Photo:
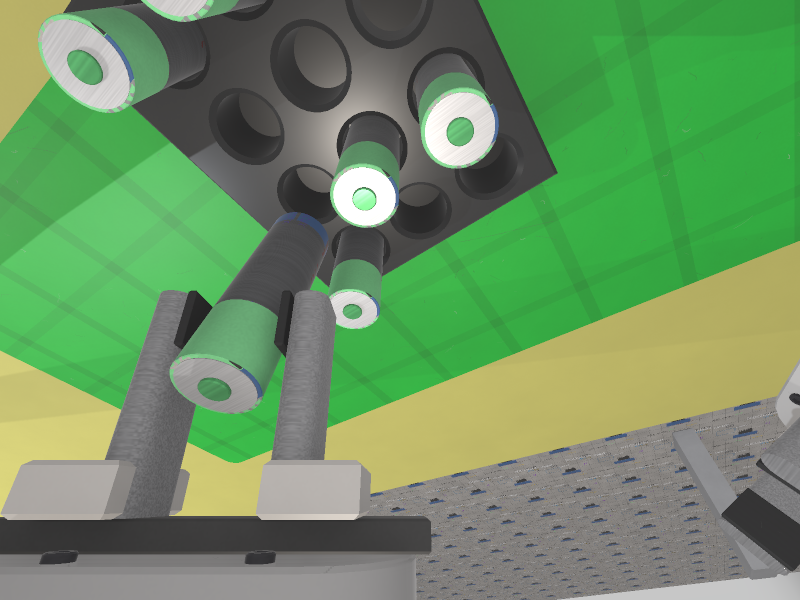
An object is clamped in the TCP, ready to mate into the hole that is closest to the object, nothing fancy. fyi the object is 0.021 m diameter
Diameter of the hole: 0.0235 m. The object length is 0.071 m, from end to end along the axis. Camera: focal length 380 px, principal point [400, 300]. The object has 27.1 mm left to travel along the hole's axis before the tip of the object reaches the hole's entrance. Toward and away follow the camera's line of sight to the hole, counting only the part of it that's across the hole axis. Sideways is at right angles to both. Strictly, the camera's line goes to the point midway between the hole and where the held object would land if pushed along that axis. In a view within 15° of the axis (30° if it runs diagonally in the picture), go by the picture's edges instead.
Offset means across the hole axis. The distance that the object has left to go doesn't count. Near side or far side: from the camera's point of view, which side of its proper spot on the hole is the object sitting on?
Far side
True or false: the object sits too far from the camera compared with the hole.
True
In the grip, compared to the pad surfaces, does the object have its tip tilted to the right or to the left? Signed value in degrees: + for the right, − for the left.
4
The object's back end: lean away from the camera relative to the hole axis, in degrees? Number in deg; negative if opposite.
-1
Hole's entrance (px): [310, 196]
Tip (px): [301, 237]
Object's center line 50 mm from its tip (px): [249, 328]
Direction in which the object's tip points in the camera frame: [0.07, -0.61, 0.79]
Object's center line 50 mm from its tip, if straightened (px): [265, 335]
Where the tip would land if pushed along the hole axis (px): [313, 204]
